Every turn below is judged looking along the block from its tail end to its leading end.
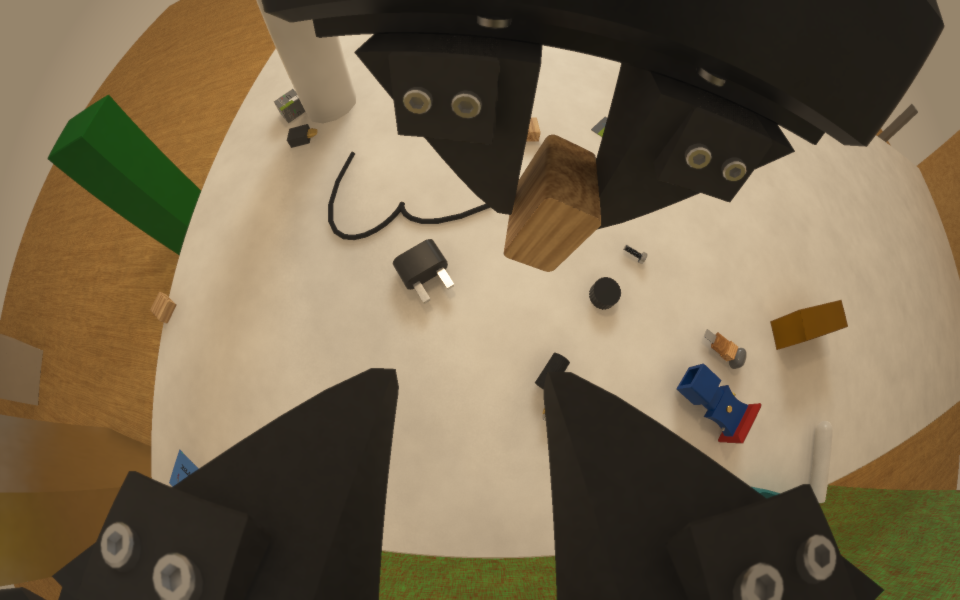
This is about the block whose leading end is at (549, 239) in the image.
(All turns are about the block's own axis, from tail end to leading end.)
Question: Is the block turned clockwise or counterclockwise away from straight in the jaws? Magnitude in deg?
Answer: counterclockwise, 17°
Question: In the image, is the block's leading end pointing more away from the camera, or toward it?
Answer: toward
